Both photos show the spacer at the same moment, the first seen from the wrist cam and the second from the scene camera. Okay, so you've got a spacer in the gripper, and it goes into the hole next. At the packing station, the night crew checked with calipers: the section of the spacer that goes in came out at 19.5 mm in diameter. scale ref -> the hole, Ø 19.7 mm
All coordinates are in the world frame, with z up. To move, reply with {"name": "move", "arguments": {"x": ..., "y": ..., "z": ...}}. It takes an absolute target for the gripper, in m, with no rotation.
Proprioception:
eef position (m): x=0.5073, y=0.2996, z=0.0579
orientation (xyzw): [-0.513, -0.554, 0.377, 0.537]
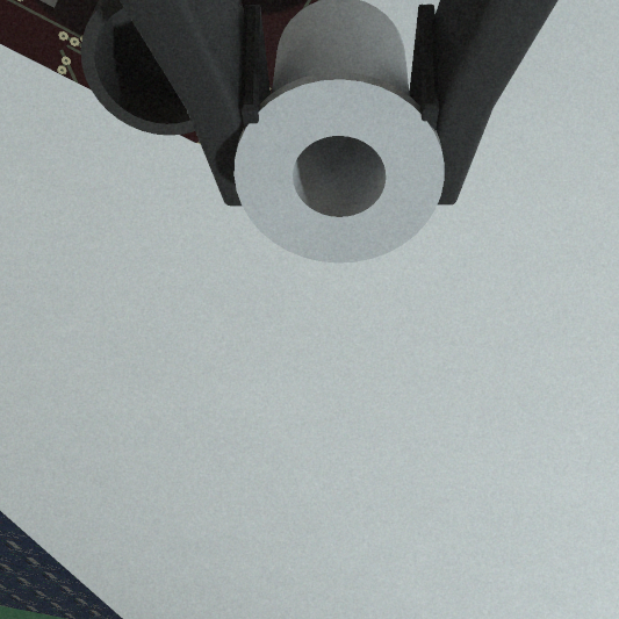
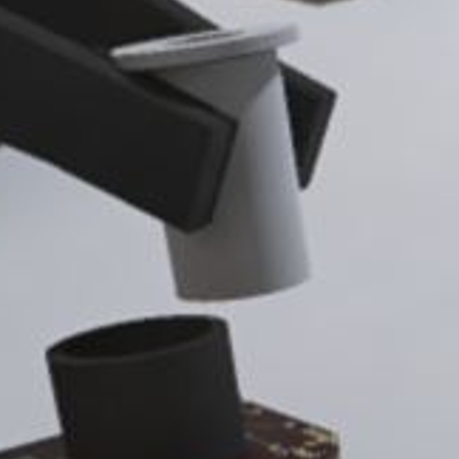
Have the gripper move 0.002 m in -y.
{"name": "move", "arguments": {"x": 0.5073, "y": 0.2976, "z": 0.0579}}
